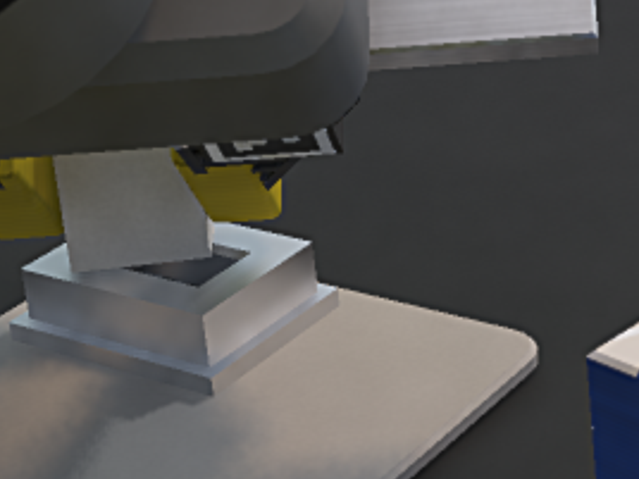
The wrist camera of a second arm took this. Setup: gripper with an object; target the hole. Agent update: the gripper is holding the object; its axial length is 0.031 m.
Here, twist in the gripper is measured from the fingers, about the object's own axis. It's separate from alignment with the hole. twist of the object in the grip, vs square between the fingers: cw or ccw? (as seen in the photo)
ccw
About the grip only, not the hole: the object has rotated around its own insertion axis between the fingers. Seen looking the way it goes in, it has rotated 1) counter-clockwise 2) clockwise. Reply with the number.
1
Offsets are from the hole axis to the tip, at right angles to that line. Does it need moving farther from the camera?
No.
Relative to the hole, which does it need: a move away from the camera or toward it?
toward
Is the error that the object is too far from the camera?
Yes
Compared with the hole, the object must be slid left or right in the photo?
Right
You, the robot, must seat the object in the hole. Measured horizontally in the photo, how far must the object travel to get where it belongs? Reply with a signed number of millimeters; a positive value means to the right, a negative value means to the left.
+3.0 mm
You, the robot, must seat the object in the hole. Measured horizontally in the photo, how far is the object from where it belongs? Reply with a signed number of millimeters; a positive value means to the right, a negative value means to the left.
-3.0 mm
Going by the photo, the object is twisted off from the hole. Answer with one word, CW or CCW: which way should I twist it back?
CW
